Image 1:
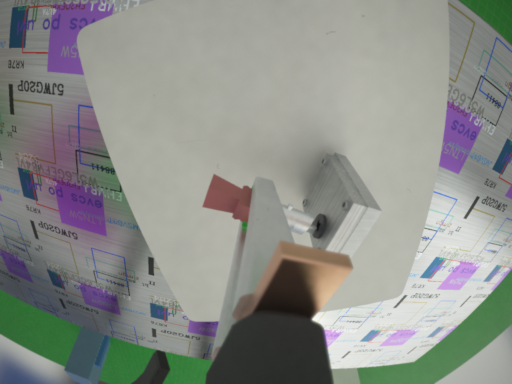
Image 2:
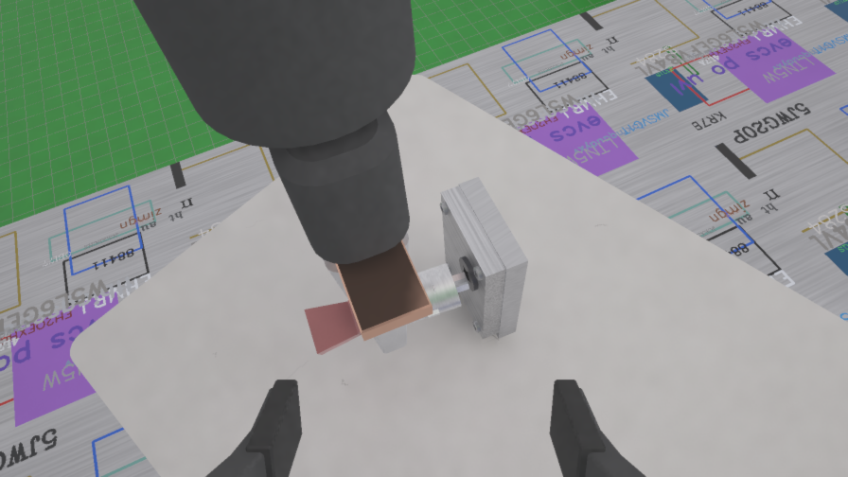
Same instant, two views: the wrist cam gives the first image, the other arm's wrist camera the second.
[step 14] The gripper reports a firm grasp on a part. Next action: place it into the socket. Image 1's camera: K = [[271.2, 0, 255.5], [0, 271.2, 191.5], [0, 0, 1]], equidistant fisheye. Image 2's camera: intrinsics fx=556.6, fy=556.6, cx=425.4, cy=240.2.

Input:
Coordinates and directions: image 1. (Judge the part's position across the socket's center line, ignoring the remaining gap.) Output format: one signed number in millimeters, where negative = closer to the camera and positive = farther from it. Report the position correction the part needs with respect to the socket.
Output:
-2
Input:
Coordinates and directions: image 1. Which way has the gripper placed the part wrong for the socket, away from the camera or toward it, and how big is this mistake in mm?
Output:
Away from the camera, 2 mm.
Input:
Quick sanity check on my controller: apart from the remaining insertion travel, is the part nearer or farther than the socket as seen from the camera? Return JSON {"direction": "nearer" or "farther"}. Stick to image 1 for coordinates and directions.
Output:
{"direction": "farther"}
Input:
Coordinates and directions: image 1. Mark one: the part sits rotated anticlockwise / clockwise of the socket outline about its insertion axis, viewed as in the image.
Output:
clockwise
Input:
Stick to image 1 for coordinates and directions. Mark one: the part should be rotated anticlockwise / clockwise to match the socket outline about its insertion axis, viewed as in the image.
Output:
anticlockwise
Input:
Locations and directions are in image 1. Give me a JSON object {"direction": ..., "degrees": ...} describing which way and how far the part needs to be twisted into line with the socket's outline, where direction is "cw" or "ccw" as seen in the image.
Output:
{"direction": "ccw", "degrees": 18.8}
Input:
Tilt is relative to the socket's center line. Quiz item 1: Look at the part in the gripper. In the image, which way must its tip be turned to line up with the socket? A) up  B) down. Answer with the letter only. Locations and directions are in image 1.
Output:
A
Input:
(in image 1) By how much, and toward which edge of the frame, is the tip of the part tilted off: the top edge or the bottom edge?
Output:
4.7° toward the bottom edge
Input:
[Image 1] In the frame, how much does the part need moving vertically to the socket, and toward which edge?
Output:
2 mm, toward the top edge
